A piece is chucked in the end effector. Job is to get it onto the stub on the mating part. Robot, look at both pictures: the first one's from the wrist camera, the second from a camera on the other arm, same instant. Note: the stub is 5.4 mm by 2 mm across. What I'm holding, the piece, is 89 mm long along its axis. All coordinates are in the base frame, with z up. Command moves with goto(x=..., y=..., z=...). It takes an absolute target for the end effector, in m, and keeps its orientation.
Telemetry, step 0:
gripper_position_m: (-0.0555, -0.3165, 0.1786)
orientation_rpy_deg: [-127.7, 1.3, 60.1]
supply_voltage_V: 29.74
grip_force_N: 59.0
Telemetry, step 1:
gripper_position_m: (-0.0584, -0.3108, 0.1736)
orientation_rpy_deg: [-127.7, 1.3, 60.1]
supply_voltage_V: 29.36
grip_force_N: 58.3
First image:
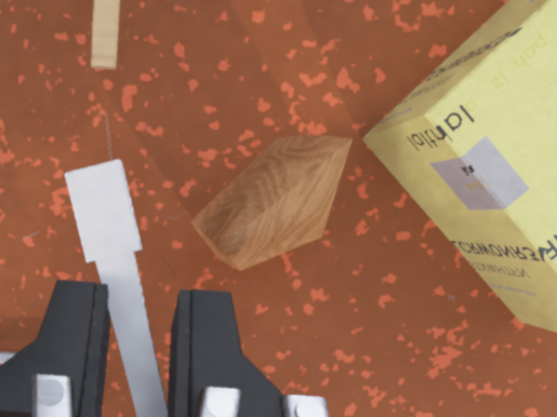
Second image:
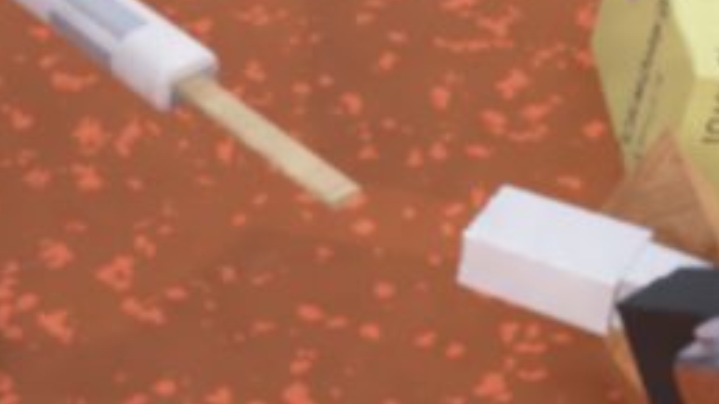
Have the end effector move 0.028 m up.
goto(x=-0.0584, y=-0.3108, z=0.2016)
